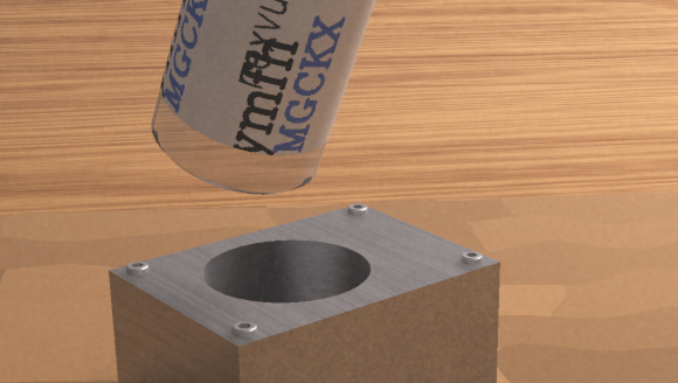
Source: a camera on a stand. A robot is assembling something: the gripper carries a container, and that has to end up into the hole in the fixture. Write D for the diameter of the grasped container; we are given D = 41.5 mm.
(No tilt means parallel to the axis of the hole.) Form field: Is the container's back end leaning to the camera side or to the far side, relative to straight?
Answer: The back end leans 14° to the camera side.
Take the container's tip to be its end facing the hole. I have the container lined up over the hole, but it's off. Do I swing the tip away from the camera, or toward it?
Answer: Toward the camera.
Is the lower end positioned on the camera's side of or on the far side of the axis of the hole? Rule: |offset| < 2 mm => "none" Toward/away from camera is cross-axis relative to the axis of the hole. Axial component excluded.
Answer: camera's side
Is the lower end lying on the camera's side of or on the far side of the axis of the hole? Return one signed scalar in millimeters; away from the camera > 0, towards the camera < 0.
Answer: -15.4
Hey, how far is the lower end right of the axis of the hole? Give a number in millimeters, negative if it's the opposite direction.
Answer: -12.1
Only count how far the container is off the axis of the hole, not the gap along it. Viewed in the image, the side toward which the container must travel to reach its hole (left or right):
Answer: Right
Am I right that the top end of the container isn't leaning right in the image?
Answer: No
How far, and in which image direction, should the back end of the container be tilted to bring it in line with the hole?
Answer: 17° to the left
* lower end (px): [234, 149]
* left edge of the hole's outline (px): [202, 273]
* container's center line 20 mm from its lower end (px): [255, 79]
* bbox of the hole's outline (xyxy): [202, 240, 370, 302]
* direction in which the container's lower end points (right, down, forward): [-0.34, 0.78, 0.53]
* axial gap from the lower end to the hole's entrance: 38.4 mm
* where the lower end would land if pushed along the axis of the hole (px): [241, 294]
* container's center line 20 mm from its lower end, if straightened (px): [230, 69]
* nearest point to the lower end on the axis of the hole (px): [282, 130]
